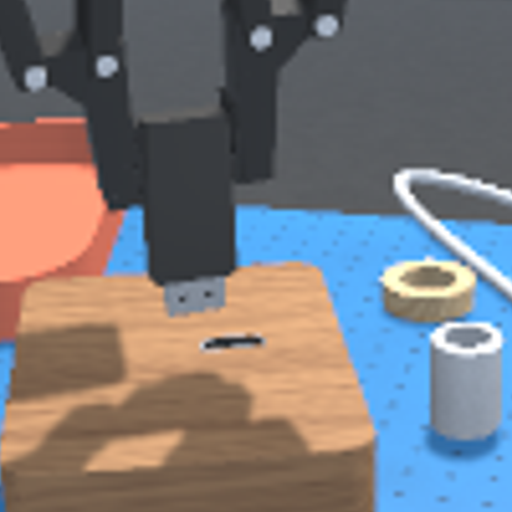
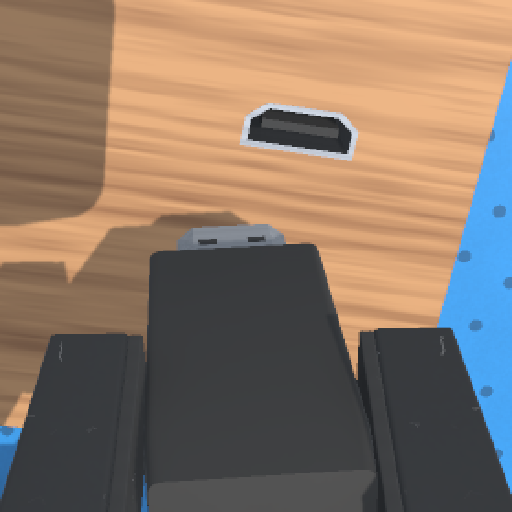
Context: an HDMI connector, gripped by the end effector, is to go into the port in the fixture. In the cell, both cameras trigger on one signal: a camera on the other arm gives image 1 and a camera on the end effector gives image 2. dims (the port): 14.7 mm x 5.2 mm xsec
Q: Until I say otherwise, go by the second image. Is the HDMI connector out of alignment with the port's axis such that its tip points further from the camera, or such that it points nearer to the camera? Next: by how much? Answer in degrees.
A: 0 degrees
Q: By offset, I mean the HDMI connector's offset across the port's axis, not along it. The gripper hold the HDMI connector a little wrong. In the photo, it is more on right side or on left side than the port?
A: Left side
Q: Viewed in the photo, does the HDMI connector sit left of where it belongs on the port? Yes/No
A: Yes
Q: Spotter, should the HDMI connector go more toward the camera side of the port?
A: Yes
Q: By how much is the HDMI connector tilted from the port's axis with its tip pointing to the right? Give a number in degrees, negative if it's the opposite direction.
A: 0
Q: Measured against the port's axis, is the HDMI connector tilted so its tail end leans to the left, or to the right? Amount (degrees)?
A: 0 degrees
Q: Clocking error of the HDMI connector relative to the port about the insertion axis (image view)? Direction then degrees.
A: CCW 12 deg
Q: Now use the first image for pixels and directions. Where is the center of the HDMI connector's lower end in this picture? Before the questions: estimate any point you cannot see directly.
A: [194, 308]
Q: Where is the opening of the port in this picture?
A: [233, 342]
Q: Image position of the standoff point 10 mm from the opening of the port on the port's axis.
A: [231, 305]
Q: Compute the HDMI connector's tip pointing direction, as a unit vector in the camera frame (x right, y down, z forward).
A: [0.02, 0.95, 0.31]
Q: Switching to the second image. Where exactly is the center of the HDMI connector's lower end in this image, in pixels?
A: [230, 240]
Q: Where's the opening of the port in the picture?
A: [300, 130]
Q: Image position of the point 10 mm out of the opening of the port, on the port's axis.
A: [310, 158]
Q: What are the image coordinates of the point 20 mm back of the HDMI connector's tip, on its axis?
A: [241, 326]
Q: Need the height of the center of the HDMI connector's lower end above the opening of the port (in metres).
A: 0.0150 m
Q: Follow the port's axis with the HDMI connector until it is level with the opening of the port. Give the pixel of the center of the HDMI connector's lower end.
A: [224, 190]
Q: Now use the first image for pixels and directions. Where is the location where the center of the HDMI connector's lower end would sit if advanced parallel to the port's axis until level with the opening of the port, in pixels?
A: [199, 364]
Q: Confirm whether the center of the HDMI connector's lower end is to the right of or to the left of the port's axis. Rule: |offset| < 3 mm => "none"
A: Left
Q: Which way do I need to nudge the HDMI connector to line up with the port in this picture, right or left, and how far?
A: Right, 8.8 mm
